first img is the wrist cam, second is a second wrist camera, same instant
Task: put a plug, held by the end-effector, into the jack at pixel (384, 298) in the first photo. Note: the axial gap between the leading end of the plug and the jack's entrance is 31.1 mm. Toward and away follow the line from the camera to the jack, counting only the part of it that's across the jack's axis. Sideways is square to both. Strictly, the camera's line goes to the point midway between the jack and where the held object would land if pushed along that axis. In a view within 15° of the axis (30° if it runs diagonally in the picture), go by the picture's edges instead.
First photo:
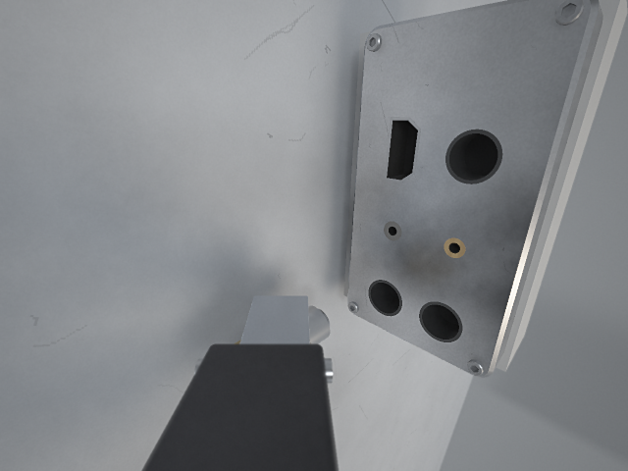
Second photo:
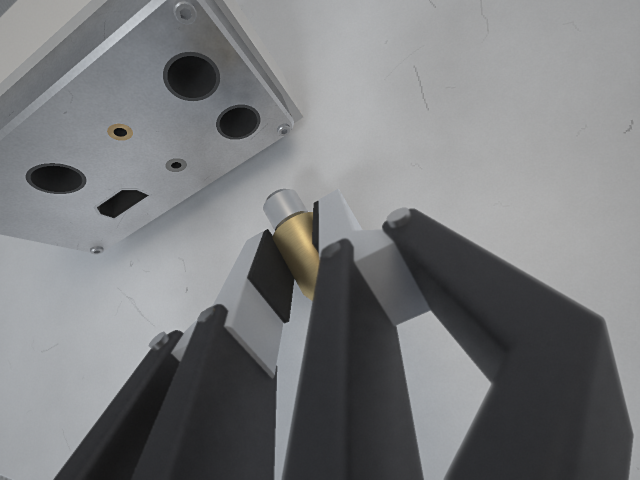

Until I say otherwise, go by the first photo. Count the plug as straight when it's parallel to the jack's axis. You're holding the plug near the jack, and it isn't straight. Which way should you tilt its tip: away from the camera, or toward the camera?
away

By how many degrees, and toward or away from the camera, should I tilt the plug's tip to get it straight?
8 degrees, away from the camera.

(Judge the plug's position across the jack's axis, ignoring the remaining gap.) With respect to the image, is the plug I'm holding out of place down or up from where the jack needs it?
up

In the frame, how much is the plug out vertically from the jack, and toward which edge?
7 mm, toward the top edge

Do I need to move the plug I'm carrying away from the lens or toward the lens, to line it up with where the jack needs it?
I need to move it toward the lens.

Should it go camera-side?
Yes.
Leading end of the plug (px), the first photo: (321, 319)
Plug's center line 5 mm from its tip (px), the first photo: (312, 325)
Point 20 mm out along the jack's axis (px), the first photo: (358, 316)
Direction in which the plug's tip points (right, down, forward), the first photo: [0.75, -0.33, 0.57]
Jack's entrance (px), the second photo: (238, 123)
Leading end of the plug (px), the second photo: (277, 197)
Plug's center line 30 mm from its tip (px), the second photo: (316, 264)
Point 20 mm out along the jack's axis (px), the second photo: (253, 163)
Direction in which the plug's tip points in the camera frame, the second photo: [-0.49, -0.82, 0.30]
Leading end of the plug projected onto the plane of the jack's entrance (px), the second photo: (253, 135)
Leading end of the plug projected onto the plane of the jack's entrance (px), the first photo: (366, 291)
